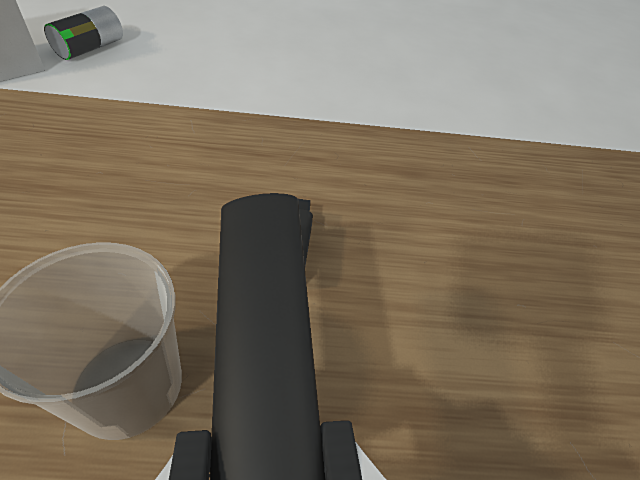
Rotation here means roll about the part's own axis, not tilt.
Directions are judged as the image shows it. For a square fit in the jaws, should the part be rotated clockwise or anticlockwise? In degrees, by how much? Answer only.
11.3° clockwise

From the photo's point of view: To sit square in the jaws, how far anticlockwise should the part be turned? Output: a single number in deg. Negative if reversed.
-11.3
